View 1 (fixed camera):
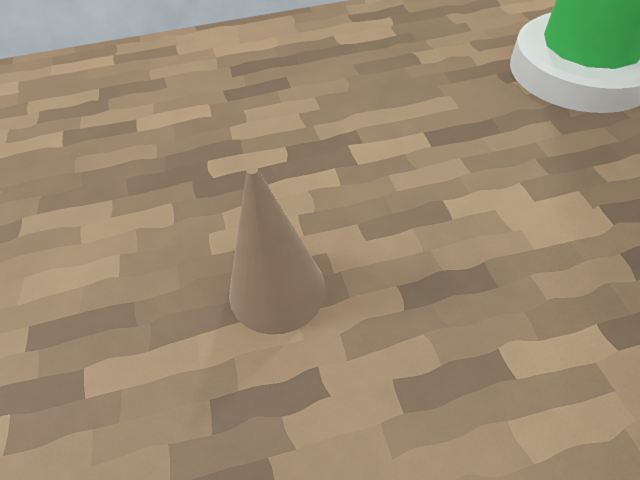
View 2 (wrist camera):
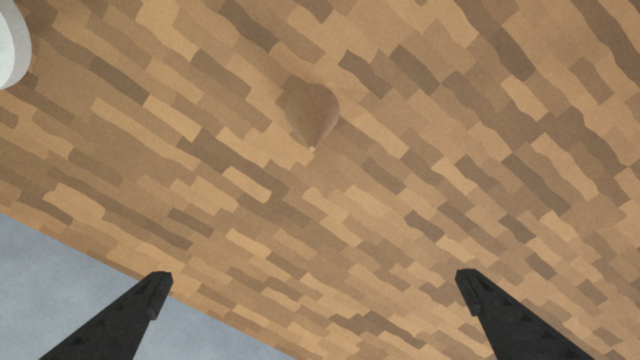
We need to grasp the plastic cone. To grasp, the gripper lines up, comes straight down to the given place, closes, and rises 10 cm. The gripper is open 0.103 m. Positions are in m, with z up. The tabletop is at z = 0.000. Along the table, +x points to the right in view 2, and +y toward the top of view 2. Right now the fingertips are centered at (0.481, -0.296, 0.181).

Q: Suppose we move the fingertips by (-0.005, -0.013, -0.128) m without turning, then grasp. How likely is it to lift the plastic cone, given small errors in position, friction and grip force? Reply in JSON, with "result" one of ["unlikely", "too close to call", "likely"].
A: {"result": "unlikely"}
